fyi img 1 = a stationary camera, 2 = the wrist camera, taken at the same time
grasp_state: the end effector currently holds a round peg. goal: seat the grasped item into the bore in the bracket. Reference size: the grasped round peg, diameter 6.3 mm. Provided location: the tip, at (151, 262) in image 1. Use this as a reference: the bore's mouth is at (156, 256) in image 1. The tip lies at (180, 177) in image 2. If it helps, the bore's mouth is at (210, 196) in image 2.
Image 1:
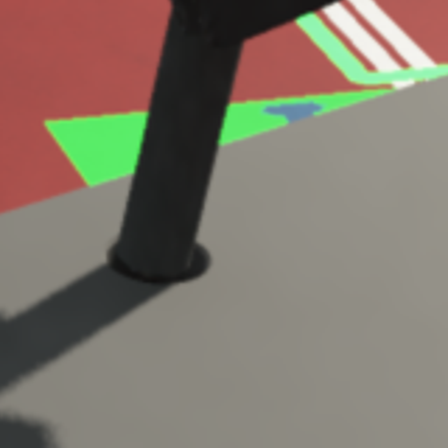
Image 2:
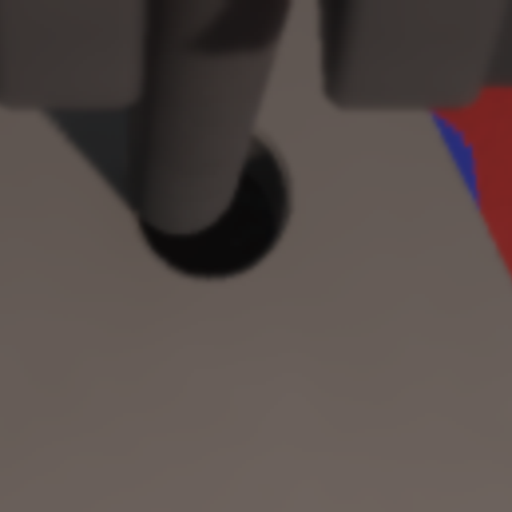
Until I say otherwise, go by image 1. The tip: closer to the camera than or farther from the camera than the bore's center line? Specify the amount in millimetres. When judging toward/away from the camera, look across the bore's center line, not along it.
Closer, 1.9 mm

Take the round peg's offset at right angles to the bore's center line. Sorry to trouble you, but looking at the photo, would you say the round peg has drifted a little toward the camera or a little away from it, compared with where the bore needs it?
toward

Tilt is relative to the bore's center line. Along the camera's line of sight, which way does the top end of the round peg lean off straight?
Away from the camera

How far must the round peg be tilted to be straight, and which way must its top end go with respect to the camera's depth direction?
2 degrees, top end toward the camera
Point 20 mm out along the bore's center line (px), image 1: (179, 43)
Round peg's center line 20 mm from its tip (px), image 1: (202, 49)
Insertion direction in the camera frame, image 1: [-0.04, 0.85, 0.53]
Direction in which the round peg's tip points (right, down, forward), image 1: [-0.15, 0.84, 0.52]
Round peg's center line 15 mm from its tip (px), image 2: (201, 62)
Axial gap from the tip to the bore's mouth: 0.4 mm
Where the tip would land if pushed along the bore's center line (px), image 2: (180, 181)
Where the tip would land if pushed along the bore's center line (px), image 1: (151, 267)

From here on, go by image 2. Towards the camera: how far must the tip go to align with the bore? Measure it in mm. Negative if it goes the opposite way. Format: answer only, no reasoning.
0.6

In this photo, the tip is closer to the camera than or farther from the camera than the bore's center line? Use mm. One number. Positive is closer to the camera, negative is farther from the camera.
-0.6
